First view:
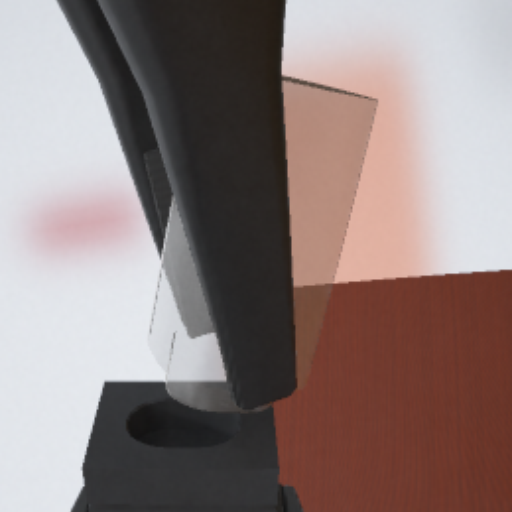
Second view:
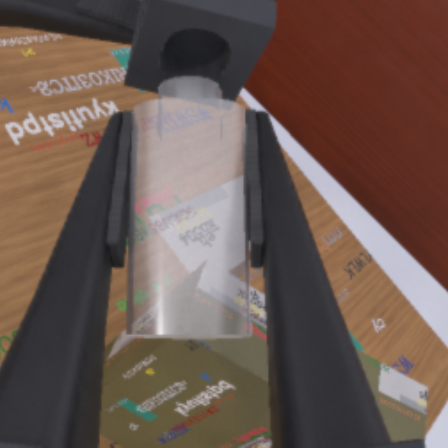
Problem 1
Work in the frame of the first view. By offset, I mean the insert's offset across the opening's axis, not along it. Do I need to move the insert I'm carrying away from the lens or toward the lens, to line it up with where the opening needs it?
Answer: I need to move it toward the lens.
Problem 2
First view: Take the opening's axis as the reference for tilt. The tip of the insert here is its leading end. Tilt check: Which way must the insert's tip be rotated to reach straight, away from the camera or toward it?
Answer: The tip must be rotated 8° away from the camera.
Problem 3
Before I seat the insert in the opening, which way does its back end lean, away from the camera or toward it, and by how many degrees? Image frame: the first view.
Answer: Away from the camera, by 8 degrees.
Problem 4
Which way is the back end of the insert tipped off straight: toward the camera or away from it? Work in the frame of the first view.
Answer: The back end is tipped away from the camera.
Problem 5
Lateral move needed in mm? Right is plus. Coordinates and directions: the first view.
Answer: -6.1 mm
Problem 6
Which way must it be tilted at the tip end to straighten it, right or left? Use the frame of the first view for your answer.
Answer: right
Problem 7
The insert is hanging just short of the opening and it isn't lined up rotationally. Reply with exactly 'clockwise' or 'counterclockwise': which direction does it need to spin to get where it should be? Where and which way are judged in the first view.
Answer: clockwise
